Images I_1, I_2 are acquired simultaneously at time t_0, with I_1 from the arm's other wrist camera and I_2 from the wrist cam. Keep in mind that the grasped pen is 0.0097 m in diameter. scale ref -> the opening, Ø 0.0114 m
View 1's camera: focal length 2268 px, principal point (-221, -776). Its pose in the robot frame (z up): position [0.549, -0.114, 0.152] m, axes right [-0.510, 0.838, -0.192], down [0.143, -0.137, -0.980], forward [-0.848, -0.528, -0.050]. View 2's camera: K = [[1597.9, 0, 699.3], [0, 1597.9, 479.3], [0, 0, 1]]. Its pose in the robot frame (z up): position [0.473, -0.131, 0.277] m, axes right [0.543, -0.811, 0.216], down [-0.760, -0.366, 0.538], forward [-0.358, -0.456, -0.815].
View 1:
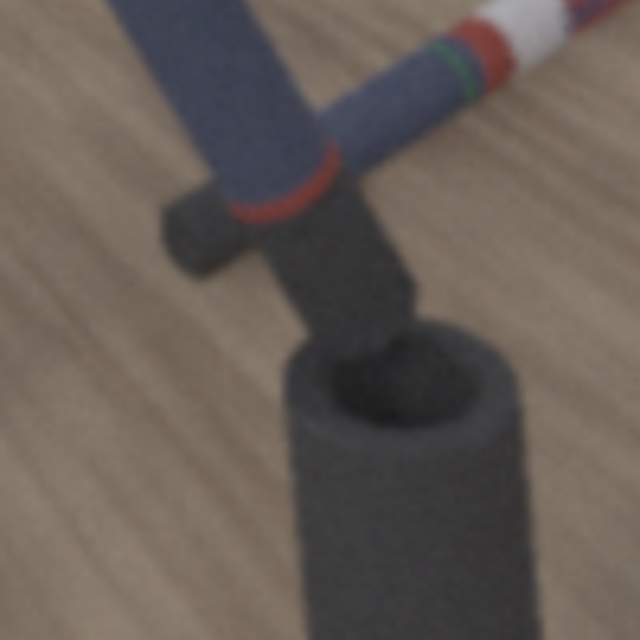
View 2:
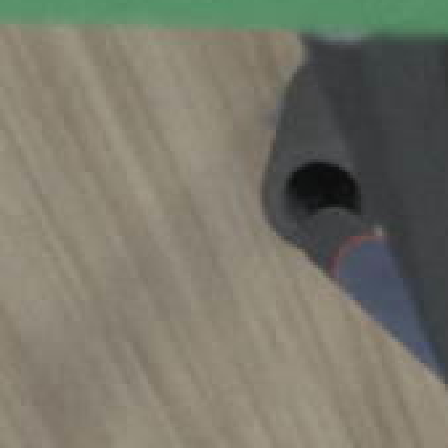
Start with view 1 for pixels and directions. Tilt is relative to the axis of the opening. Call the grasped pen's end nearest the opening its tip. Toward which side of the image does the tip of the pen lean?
Right

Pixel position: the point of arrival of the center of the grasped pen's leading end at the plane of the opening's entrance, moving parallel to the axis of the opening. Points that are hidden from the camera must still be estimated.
(372, 341)

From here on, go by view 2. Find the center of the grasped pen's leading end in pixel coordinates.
(329, 235)

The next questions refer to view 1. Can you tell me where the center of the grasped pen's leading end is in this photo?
(370, 320)

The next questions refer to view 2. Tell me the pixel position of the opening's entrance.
(322, 199)

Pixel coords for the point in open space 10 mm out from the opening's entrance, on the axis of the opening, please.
(318, 224)

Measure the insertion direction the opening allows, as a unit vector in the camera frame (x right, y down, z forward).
[-0.14, -0.50, 0.85]

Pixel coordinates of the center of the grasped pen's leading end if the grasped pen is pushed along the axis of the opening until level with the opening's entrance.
(330, 231)

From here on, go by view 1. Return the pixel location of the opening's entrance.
(399, 378)

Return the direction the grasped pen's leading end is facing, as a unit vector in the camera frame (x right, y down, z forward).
[0.51, 0.85, 0.10]

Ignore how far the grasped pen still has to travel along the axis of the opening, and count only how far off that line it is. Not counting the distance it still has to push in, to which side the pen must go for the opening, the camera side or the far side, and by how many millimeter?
To the camera side, 5 mm.

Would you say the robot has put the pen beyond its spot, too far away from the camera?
Yes

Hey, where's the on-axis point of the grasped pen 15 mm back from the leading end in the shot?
(278, 168)

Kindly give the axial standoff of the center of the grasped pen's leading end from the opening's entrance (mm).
2 mm

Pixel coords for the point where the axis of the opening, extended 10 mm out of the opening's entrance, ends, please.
(387, 256)

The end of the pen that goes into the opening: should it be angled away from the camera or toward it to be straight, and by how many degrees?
Toward the camera, 6.4°

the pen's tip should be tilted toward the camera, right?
yes
